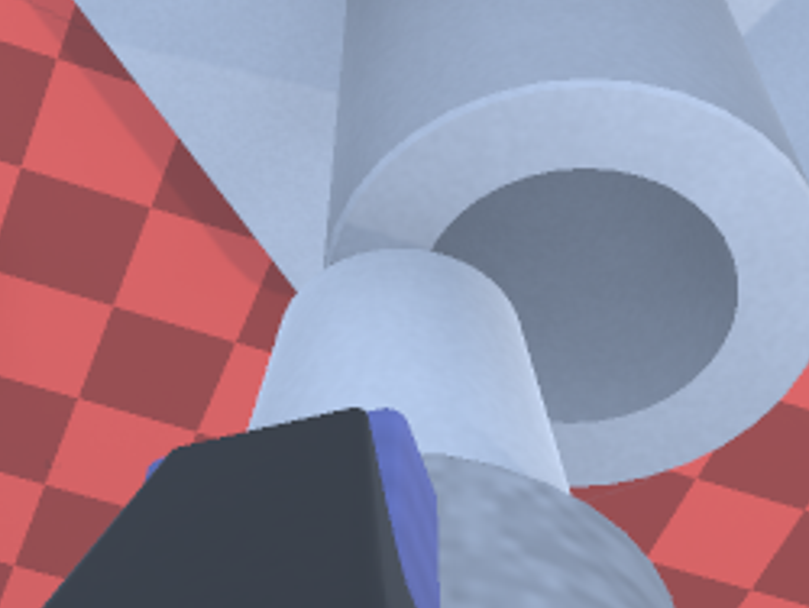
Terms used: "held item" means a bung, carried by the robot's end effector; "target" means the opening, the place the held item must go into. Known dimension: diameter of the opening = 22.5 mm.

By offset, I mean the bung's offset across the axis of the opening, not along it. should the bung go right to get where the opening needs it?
yes

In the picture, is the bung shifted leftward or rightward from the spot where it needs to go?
It's shifted leftward.

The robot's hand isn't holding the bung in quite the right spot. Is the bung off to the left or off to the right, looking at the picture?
It's off to the left.

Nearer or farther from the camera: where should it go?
nearer
